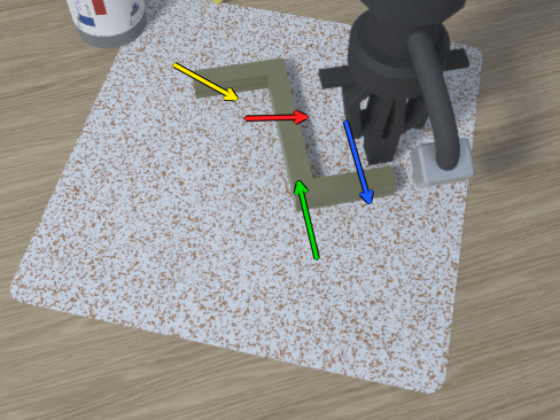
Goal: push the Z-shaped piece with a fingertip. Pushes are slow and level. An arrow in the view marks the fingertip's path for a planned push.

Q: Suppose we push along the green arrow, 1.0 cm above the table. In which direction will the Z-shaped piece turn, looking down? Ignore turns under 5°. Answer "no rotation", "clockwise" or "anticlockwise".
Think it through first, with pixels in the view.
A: The push goes from [316, 257] to [298, 182].
In the view, it goes mostly up.
The center of mass is at [289, 130].
The push's line passes through the center of mass.
Pushing up, through the center of mass, slides it with almost no turn.
Answer: no rotation
